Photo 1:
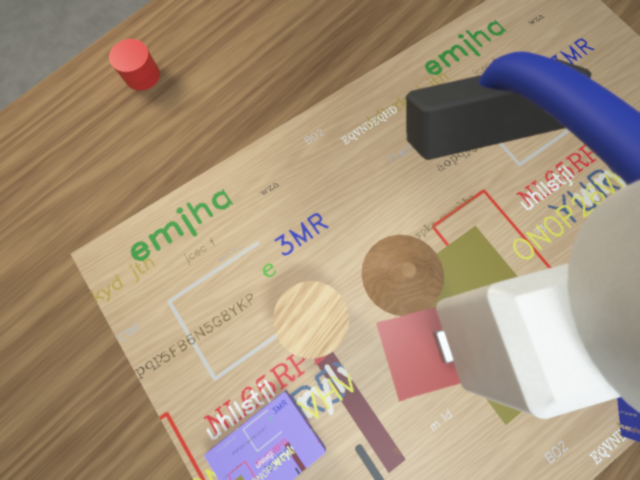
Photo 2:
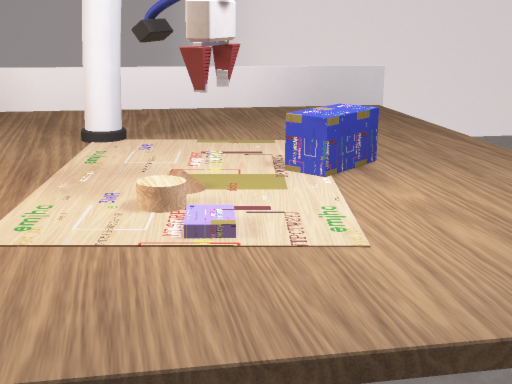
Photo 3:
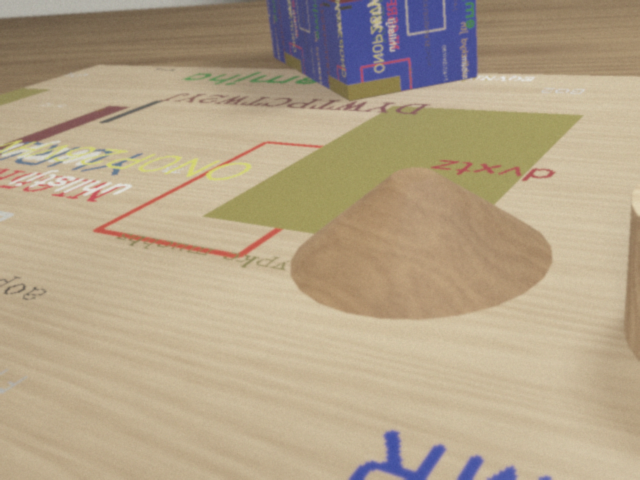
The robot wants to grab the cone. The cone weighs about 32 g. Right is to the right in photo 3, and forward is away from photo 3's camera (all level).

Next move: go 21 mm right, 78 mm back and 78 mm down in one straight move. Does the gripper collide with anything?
No
